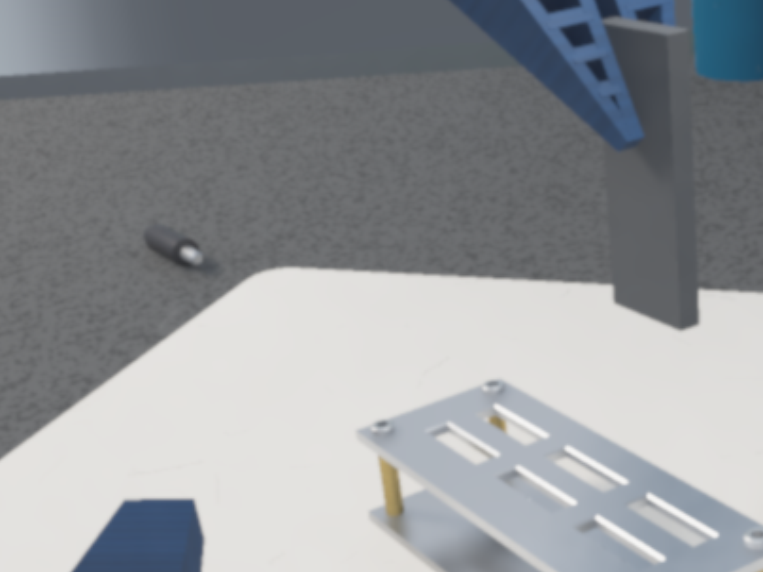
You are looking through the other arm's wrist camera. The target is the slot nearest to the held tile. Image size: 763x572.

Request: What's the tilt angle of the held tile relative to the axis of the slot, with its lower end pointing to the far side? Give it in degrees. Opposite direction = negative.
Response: -1
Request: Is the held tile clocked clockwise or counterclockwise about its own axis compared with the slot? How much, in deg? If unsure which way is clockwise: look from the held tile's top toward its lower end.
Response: 0°
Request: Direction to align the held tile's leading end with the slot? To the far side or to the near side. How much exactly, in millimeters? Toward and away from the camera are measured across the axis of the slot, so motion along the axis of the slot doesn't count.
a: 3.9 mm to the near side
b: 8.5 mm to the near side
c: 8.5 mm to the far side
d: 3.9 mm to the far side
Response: a
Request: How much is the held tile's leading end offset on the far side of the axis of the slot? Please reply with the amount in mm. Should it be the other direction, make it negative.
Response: 3.9
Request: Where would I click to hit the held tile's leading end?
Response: [655, 314]
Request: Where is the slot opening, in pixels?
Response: [669, 519]
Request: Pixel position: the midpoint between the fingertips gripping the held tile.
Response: [649, 139]
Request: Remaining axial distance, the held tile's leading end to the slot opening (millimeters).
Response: 48.6 mm
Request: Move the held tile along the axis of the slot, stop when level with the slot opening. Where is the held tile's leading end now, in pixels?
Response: [666, 510]
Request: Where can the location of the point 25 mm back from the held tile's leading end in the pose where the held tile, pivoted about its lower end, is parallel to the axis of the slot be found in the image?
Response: [649, 203]
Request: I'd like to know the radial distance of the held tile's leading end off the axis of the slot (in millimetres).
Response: 4.0
